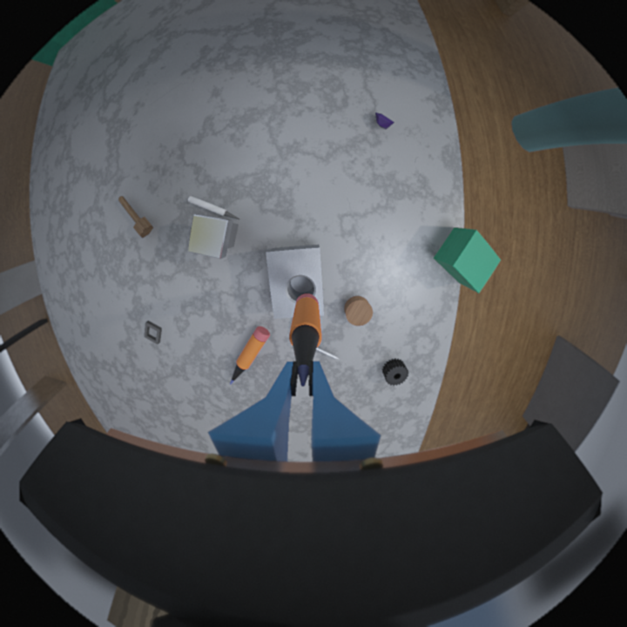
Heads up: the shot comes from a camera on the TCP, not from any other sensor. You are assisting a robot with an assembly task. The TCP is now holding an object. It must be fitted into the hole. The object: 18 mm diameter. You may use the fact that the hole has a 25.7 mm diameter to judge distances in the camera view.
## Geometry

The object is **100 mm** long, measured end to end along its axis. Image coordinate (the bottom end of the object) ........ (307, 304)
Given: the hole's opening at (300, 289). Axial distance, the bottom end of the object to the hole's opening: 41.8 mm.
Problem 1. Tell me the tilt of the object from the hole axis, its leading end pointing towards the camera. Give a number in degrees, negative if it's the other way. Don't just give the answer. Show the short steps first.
If it were straight, the object would be seen about 20° from end-on
It's seen about 18° from end-on
Its rear end leans 20 - 18 = 2° towards the camera, so its leading end points away from the camera
Answer: -2
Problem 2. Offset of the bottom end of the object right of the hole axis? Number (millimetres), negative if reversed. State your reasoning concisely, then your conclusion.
Leading end at (307, 304), hole at (300, 289)
Gap along the axis ≈ 41.8 mm
Pushed straight in, it lands at (308, 289)
Its miss has a component of 7.7 px right
Scale that way ≈ 1.06 px/mm
Offset = 7.7 / 1.06 = 7.3 mm
Answer: 7.3
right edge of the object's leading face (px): (317, 306)
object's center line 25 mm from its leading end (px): (306, 316)
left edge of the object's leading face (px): (296, 303)
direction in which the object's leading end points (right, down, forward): [-0.01, -0.35, 0.94]
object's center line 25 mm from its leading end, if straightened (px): (306, 317)
